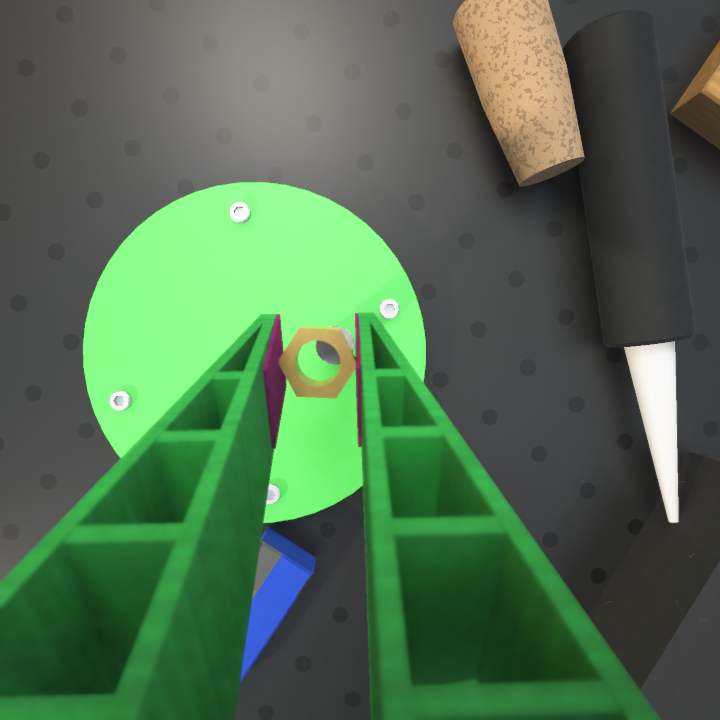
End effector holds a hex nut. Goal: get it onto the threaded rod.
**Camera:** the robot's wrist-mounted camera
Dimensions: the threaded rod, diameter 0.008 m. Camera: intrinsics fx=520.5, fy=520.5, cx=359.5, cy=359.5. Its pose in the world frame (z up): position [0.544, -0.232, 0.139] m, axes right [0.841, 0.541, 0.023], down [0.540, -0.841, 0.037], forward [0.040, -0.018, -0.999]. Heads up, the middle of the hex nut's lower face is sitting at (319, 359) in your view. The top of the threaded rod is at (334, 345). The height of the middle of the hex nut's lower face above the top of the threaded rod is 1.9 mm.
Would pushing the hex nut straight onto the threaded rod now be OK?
No. Swing the hex nut's back end 5.1° toward the top of the picture, pivoting on its leading end. Move the hex nut 2.9 mm to the right and 2.7 mm toward the top of the picture. Then push it straight on.
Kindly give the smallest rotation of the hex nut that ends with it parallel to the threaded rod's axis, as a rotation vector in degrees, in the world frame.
[-4, -3, 0]
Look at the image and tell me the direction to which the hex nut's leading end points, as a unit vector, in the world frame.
[-0.05, 0.08, -1.00]
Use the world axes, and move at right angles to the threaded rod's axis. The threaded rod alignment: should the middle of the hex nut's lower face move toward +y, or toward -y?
+y
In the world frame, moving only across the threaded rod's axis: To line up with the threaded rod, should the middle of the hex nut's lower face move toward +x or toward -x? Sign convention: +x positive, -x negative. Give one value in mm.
+1.0
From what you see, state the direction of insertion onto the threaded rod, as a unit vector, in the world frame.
[0.00, 0.00, -1.00]
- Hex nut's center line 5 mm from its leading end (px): (318, 362)
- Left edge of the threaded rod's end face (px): (315, 345)
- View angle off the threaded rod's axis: 1.5°
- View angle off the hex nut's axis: 7.8°
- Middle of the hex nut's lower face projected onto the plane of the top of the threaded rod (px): (320, 358)
